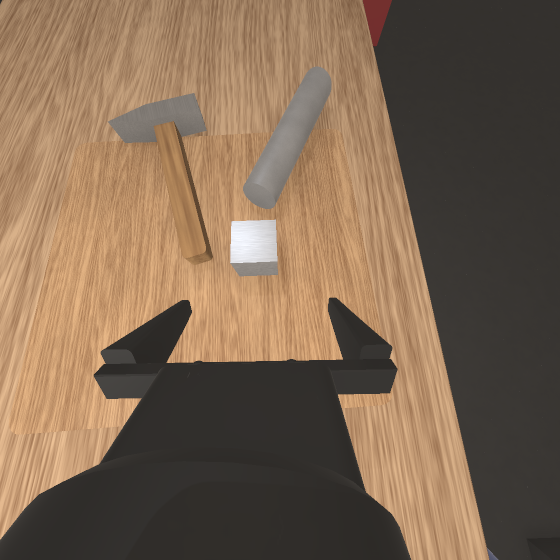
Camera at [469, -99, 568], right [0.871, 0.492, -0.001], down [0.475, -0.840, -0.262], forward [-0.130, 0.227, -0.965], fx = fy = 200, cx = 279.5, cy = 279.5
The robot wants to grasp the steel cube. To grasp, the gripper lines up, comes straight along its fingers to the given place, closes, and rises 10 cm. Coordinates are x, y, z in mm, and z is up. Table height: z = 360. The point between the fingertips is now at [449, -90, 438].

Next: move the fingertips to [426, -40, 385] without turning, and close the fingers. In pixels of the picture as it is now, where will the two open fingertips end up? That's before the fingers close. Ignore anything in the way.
[225, 257] and [316, 255]

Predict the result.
It's held firmly, and lifts cleanly.

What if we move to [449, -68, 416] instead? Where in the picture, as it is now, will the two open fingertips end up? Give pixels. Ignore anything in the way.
[220, 284] and [334, 282]

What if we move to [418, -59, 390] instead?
[205, 267] and [300, 266]

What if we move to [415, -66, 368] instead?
[207, 279] and [293, 278]
